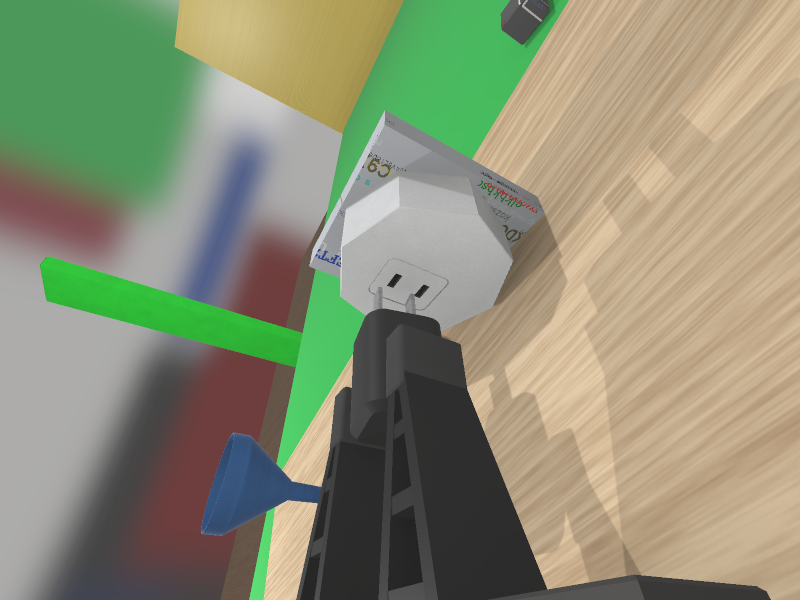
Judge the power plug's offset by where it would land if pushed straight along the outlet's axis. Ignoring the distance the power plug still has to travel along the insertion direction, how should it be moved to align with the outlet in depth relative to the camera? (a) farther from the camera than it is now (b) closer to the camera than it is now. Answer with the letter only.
a
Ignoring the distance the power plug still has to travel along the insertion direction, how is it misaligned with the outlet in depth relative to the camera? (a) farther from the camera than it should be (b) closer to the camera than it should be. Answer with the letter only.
b
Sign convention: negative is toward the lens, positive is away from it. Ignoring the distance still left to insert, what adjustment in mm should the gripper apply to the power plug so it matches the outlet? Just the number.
4.3
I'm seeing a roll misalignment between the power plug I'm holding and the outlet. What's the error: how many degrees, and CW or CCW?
10.6° CCW
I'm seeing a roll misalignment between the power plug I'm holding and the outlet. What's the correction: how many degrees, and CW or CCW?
10.6° CW
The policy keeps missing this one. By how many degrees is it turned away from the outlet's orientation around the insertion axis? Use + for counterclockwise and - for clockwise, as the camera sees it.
10.6°
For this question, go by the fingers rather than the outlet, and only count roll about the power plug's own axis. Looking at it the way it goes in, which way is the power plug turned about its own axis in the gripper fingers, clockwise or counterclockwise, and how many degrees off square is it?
10.6° counterclockwise
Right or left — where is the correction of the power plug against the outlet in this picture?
Right
